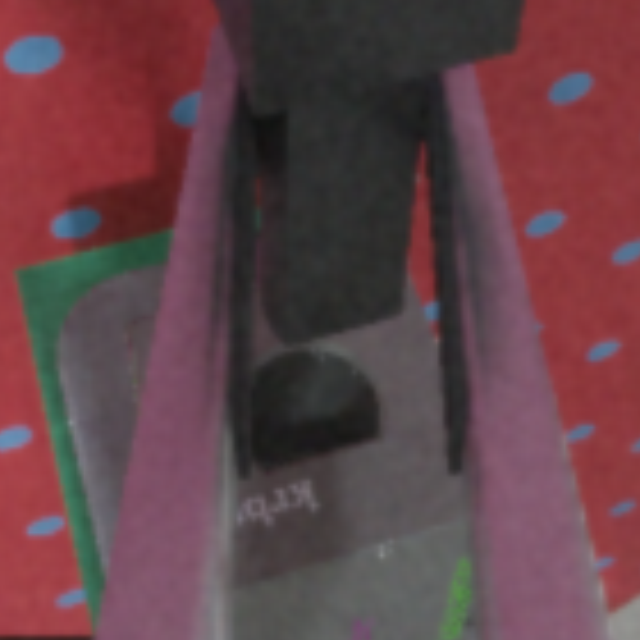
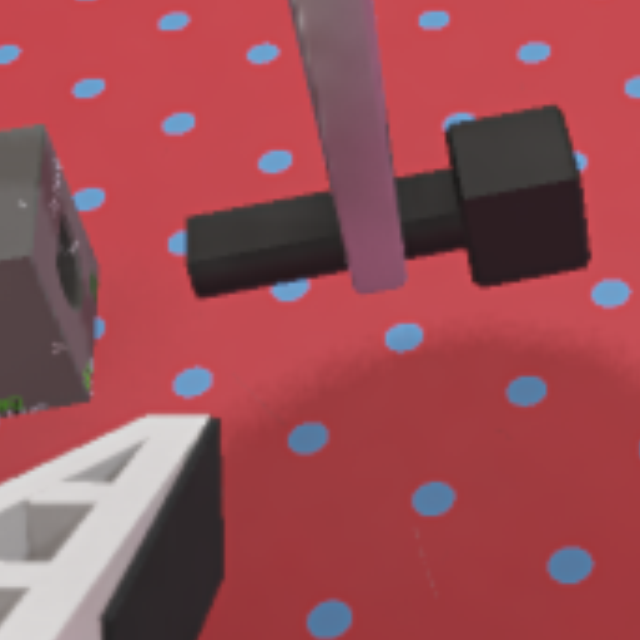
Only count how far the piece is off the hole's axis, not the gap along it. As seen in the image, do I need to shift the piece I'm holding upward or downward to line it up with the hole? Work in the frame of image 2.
upward

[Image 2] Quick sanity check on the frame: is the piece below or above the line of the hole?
Below

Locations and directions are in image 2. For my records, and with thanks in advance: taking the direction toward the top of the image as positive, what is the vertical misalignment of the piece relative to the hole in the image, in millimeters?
-2.6 mm

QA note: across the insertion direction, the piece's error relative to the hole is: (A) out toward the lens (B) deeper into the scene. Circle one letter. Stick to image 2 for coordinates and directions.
A
